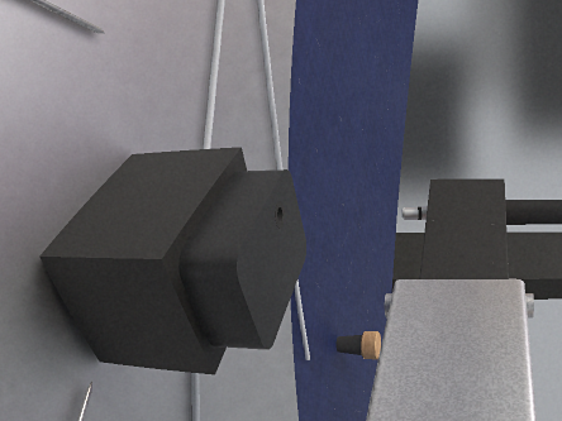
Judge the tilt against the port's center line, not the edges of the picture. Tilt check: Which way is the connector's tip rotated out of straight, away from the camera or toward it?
The tip is rotated 10.8° toward the camera.
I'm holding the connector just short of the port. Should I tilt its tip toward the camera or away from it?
Away from the camera.
